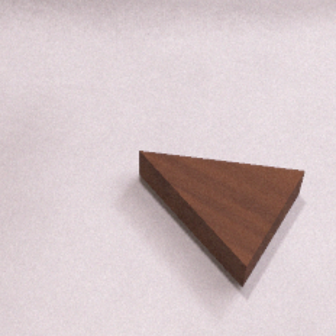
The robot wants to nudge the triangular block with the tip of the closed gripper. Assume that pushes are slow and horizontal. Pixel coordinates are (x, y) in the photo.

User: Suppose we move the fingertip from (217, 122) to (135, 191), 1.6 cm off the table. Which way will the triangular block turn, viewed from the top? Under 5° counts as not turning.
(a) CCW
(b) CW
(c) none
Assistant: a
